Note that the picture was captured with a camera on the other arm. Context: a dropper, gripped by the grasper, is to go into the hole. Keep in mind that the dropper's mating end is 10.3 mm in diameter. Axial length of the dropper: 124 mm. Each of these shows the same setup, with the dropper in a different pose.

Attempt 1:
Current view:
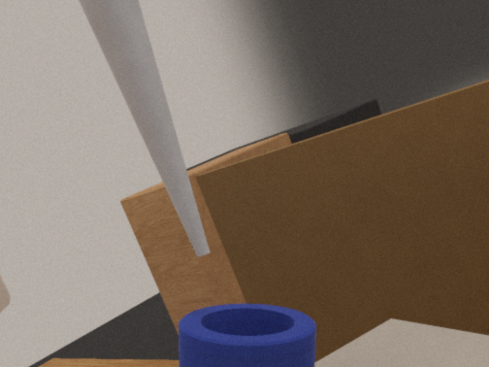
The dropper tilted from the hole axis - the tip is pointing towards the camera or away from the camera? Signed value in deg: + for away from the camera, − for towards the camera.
-2.4
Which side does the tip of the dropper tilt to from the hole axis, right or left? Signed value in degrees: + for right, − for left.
20.1
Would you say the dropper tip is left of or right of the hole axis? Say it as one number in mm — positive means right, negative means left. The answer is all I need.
-7.1
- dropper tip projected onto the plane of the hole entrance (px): (203, 323)

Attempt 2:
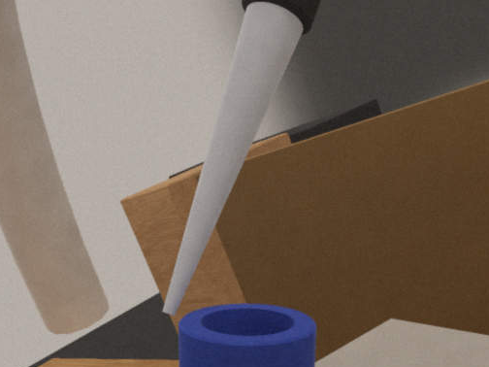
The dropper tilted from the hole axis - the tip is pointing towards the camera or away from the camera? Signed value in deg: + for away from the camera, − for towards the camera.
-18.5
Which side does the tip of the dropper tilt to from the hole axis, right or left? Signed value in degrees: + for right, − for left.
-19.6
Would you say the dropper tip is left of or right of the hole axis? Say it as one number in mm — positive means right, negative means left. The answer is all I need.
-12.9
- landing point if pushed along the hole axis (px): (168, 317)

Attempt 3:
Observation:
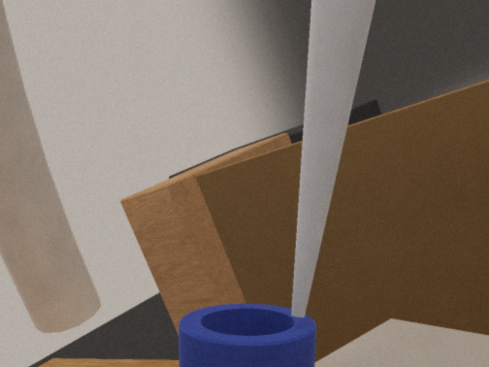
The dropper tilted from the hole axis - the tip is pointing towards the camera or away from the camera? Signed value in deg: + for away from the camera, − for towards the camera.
-8.3
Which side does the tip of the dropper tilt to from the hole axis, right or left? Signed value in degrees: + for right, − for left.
-6.6
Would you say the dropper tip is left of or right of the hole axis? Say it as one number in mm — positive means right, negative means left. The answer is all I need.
8.0
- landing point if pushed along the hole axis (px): (297, 328)

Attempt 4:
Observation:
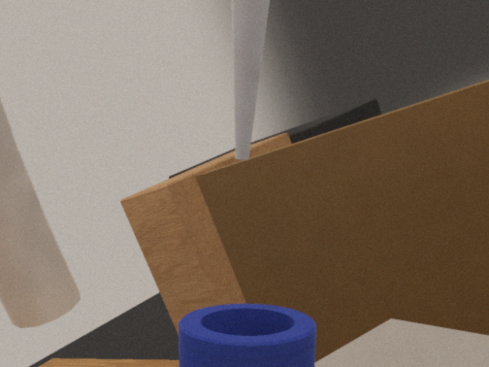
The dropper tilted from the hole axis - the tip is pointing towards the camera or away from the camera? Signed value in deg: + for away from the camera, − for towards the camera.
1.9
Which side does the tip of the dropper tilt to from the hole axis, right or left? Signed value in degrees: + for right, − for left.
-2.4
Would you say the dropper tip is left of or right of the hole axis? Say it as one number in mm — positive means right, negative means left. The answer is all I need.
-1.2
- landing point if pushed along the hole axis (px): (240, 319)

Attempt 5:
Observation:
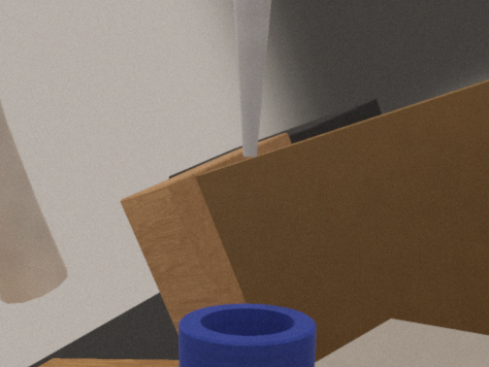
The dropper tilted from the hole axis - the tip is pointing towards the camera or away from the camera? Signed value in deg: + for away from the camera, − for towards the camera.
0.0
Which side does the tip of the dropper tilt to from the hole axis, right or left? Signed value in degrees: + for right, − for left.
0.0
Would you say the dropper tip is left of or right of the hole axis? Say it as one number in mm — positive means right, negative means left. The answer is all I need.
0.0
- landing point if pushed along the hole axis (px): (247, 321)

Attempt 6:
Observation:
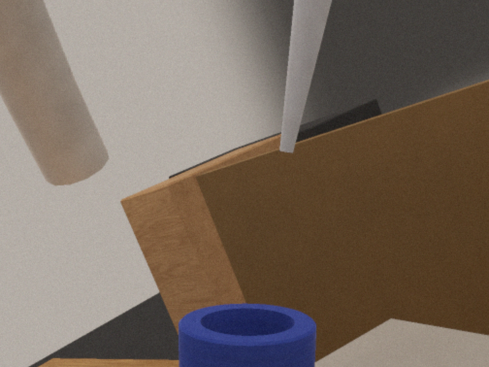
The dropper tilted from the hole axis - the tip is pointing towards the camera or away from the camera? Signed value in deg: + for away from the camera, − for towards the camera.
-3.9
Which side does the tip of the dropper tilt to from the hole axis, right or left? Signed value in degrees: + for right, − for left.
-8.6
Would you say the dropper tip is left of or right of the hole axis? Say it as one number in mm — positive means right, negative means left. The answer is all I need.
5.6
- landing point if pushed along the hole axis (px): (281, 319)

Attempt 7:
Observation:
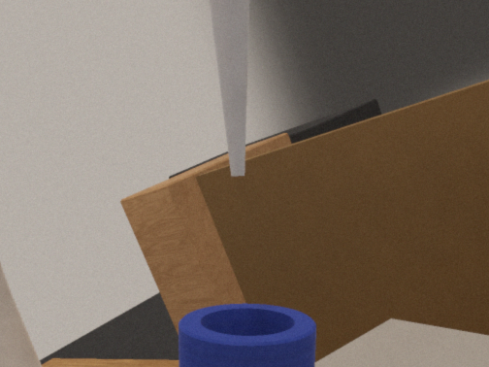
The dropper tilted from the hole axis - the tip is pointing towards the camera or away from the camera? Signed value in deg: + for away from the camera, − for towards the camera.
-3.0
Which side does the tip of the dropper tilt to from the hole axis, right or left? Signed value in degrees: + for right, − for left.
3.5
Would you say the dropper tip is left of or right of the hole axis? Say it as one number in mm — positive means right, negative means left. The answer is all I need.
-1.8
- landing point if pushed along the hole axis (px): (236, 321)

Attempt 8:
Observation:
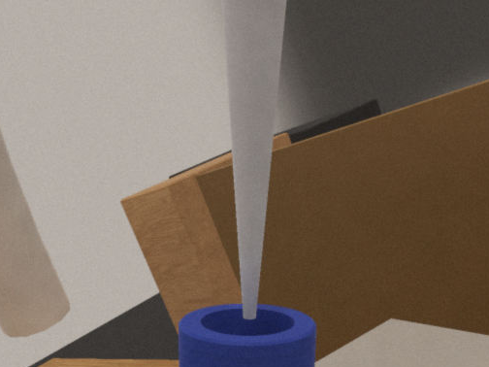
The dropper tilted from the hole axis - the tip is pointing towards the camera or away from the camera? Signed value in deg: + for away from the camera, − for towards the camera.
0.0
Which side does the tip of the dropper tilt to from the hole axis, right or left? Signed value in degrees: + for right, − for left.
0.0
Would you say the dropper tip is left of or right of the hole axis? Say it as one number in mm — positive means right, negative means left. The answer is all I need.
0.3
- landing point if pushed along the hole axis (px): (249, 318)
